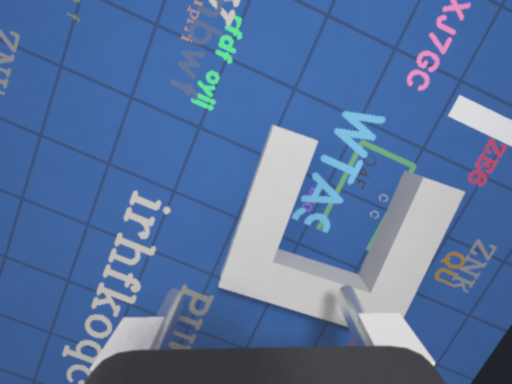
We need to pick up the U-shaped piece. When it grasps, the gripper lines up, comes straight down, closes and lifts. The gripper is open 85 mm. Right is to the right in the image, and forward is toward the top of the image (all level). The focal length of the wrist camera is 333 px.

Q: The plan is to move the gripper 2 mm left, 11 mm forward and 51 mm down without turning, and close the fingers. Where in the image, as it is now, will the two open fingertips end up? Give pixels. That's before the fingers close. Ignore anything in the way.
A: (195, 246) and (318, 243)

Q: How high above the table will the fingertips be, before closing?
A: 6 mm

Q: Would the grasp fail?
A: No.

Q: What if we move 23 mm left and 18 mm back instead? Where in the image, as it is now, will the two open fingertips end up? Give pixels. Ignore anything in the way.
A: (144, 329) and (296, 326)
